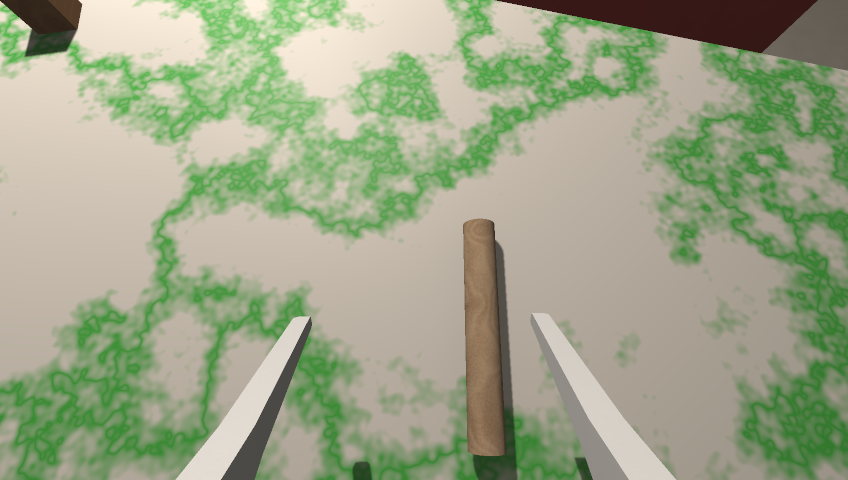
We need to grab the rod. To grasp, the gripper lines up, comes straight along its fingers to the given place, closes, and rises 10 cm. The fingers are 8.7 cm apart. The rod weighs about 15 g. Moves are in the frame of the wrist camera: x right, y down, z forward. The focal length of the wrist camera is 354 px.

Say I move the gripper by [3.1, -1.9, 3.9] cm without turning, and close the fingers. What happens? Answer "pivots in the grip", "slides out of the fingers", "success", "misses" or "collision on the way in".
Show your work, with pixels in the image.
Open fingertips: [396, 265] and [567, 262]
Their height above the table: 1.5 cm
Way in: clear.
The fingers overlap it by 0.5 cm from their tips.
They meet a corner or a slope.
That's too steep for friction to hold.
Answer: slides out of the fingers
